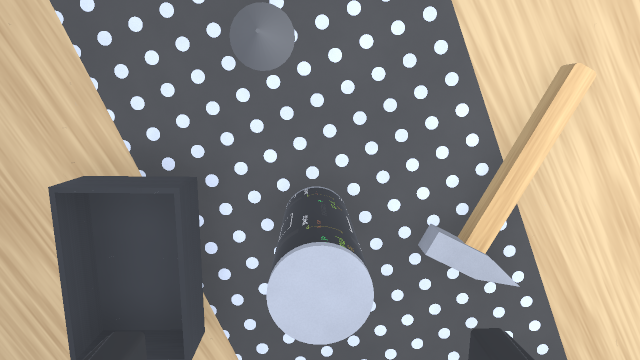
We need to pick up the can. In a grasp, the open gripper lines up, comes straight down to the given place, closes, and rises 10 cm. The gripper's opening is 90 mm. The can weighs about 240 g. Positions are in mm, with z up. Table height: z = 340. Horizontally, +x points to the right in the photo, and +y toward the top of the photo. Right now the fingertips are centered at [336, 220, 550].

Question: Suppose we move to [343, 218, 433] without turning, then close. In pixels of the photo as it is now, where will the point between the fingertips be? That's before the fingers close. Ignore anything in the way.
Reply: [321, 228]

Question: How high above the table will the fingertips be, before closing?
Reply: 93 mm

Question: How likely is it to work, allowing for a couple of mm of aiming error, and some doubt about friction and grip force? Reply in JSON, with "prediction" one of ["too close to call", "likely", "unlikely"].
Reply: {"prediction": "too close to call"}
